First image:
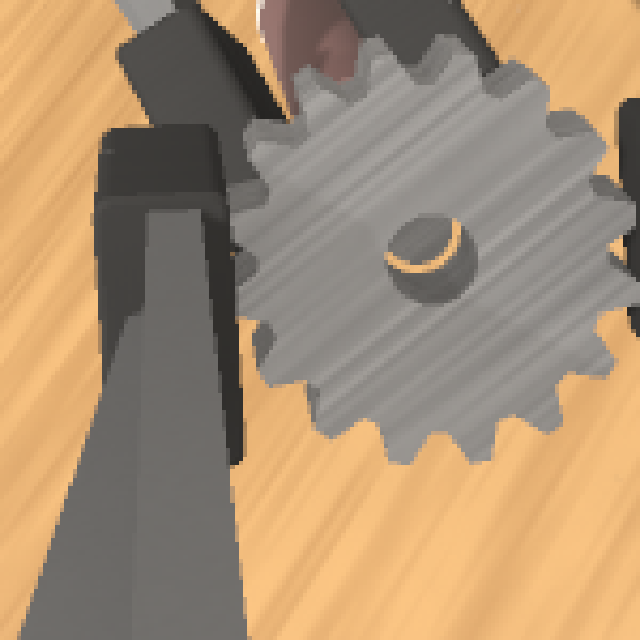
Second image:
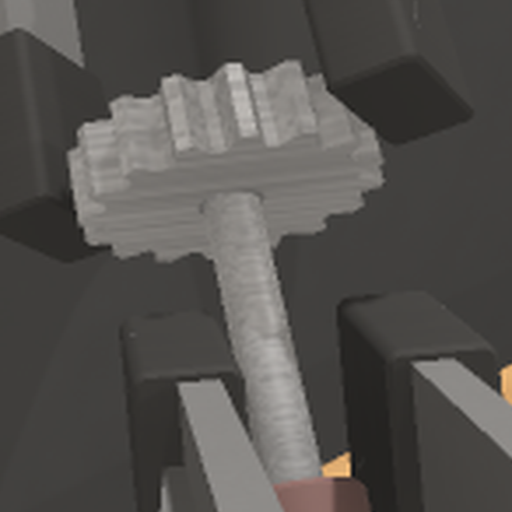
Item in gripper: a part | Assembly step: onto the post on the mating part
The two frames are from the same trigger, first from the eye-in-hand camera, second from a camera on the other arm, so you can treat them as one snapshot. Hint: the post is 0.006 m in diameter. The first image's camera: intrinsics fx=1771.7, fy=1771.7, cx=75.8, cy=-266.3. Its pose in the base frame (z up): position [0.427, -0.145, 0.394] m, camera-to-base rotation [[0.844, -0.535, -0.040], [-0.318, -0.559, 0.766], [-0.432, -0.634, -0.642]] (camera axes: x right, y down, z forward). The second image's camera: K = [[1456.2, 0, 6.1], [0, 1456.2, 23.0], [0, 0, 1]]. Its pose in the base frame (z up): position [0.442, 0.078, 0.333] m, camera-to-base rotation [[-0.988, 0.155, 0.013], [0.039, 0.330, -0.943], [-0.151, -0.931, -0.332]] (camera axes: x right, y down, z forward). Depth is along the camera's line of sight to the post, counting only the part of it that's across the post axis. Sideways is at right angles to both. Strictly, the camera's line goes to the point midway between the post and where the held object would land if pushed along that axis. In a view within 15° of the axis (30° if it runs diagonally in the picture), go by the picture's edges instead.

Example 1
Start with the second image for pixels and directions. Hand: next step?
It's lined up and straight, so guide it straight on.
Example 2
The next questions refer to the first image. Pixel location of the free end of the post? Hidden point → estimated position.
(416, 228)
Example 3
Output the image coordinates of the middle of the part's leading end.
(416, 229)
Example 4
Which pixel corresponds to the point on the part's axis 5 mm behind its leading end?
(426, 247)
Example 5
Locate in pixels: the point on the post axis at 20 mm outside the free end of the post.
(458, 308)
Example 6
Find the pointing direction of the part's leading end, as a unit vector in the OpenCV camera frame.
[0.04, -0.01, 1.00]
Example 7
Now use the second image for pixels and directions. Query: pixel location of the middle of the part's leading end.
(231, 203)
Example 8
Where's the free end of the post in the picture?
(231, 204)
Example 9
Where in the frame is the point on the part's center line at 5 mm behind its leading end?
(221, 161)
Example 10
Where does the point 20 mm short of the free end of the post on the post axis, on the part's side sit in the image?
(195, 44)
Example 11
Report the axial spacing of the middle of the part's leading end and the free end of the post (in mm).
0.2
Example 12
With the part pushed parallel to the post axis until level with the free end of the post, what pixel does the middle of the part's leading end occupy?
(231, 204)
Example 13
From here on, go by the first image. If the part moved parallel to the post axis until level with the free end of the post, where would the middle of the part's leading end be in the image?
(416, 229)
